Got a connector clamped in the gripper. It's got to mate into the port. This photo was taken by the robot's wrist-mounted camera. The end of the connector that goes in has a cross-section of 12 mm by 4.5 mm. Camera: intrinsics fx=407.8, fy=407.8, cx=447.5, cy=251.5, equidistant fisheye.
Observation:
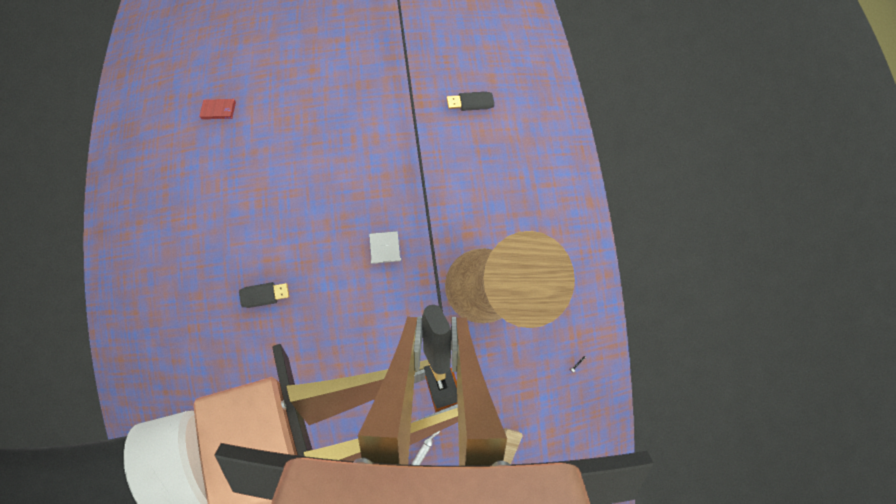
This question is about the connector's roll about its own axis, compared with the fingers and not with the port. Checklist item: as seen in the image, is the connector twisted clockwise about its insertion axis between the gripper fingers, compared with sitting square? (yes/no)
No

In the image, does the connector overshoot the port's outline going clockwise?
No.

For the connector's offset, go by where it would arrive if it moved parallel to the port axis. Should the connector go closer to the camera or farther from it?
Farther

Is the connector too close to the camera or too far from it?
Too close

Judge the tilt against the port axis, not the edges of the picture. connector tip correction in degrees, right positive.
9

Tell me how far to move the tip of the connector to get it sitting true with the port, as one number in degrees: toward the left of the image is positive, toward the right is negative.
-9°
